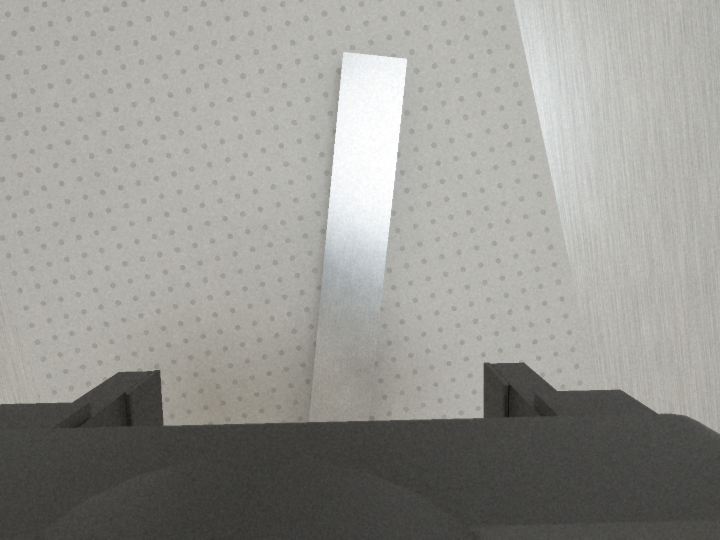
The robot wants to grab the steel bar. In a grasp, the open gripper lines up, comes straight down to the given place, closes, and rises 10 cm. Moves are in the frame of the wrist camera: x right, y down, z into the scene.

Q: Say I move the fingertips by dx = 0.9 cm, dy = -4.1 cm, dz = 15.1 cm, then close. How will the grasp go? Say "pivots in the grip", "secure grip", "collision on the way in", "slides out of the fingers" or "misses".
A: secure grip
